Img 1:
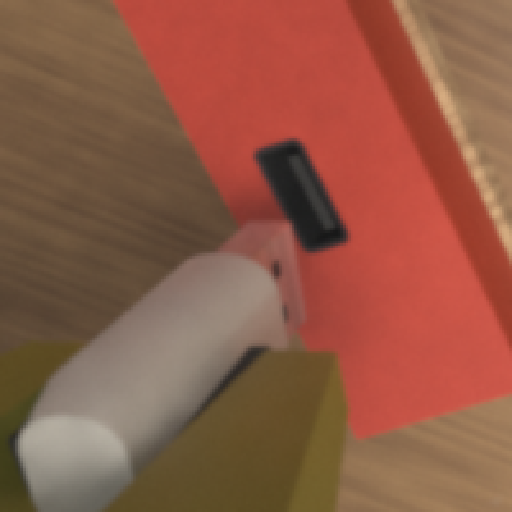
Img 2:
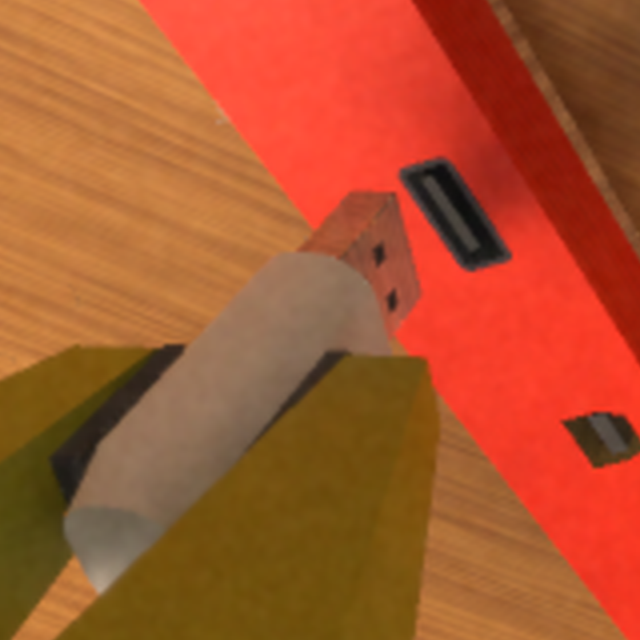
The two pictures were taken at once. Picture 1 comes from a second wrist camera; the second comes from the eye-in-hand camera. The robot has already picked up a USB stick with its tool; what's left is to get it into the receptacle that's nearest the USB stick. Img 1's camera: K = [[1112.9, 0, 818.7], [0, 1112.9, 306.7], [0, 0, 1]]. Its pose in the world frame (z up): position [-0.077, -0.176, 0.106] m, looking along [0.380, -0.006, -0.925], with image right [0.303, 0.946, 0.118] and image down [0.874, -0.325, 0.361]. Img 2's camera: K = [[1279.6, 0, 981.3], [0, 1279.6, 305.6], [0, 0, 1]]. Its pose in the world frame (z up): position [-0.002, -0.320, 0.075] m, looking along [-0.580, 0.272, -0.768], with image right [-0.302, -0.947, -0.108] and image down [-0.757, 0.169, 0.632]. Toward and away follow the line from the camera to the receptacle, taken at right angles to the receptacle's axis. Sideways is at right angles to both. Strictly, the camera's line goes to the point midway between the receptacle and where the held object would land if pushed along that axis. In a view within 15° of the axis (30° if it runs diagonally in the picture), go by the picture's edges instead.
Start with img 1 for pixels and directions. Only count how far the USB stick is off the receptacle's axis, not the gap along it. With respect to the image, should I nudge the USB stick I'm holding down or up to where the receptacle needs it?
up
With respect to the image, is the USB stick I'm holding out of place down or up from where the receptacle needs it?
down
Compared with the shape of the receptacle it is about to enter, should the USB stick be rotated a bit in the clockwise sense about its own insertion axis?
No
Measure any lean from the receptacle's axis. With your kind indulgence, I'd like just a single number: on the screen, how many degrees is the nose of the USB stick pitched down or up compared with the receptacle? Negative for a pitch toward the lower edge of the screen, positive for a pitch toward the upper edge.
+1.7°
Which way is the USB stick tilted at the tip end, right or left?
Left
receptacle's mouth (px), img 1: [302, 197]
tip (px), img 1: [278, 271]
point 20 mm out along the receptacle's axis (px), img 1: [222, 255]
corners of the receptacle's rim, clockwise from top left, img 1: [259, 155], [296, 143], [344, 237], [309, 248]
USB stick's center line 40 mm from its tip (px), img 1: [90, 468]
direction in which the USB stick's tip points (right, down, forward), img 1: [-0.07, -0.42, 0.90]
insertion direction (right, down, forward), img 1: [-0.01, -0.40, 0.92]
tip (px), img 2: [388, 243]
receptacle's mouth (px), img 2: [456, 216]
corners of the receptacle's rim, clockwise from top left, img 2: [403, 174], [444, 162], [506, 255], [467, 266]
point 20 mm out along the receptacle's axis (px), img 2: [386, 333]
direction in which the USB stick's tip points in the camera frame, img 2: [0.06, -0.58, 0.81]
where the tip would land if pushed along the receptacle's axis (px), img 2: [431, 177]
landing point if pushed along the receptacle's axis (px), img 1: [321, 234]
